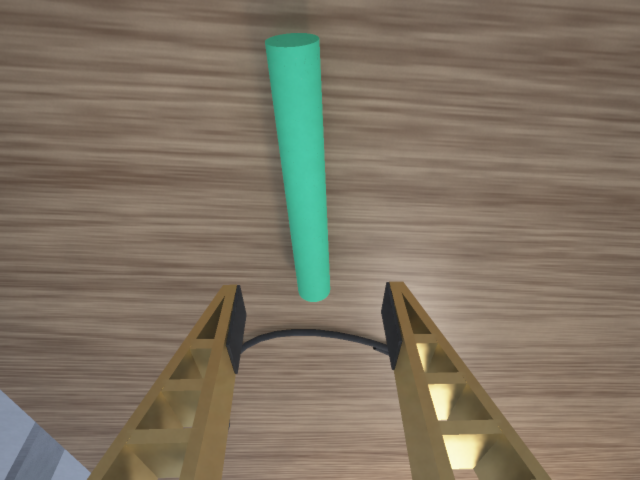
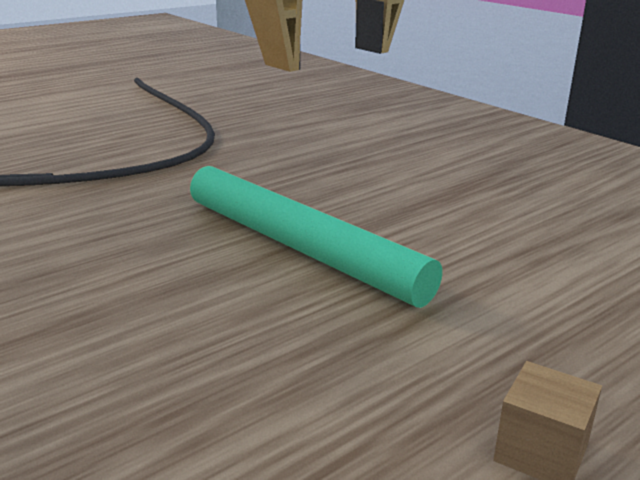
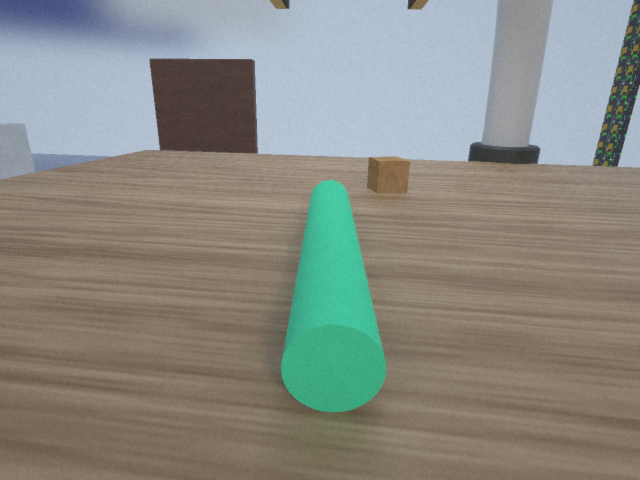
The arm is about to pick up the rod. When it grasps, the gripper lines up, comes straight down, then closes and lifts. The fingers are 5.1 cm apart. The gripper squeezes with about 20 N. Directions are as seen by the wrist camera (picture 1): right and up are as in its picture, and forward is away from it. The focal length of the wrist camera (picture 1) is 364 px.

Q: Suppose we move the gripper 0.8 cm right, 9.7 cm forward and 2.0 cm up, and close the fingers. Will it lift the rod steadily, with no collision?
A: No

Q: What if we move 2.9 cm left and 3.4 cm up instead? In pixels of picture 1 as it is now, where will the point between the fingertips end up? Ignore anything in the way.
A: [233, 205]

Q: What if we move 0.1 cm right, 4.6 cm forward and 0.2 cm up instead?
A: [316, 279]

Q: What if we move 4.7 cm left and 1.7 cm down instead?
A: [184, 344]

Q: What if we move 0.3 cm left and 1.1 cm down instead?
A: [305, 328]

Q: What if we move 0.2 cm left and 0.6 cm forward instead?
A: [309, 295]

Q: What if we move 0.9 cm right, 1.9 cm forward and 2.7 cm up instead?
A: [337, 225]

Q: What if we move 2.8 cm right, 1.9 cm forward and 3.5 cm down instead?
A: [381, 374]

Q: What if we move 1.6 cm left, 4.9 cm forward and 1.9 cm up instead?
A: [283, 244]
